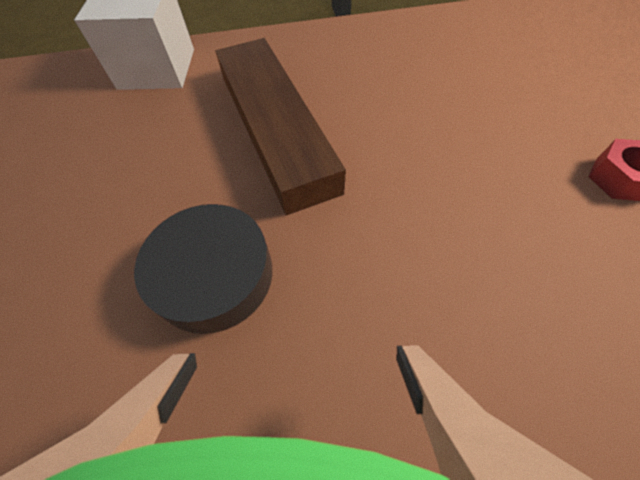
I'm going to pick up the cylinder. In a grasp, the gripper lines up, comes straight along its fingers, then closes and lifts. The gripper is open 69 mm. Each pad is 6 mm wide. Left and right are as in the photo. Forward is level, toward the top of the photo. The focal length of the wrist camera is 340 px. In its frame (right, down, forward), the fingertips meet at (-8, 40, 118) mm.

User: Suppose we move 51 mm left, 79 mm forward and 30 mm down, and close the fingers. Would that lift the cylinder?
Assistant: No.

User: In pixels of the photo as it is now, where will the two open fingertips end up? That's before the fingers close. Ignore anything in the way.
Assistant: (149, 218) and (276, 214)

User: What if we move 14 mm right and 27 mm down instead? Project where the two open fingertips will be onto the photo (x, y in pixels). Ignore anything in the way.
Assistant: (251, 372) and (418, 366)
